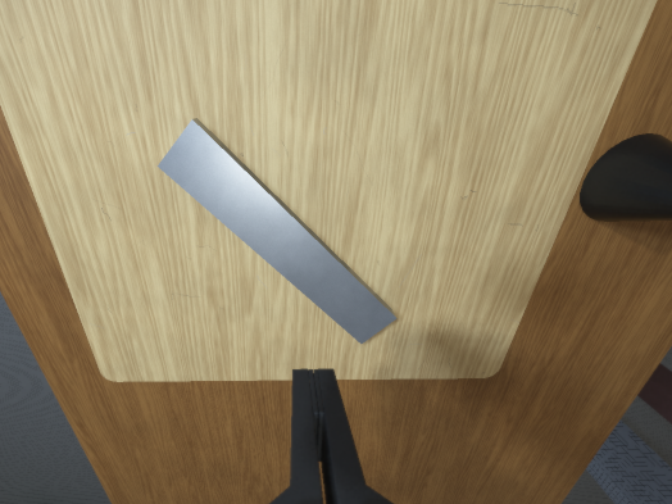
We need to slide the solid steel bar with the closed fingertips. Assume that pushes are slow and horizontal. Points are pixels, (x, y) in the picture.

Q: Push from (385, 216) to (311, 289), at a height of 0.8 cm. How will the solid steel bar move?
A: It slides, and turns clockwise by about 25° (seen from above).
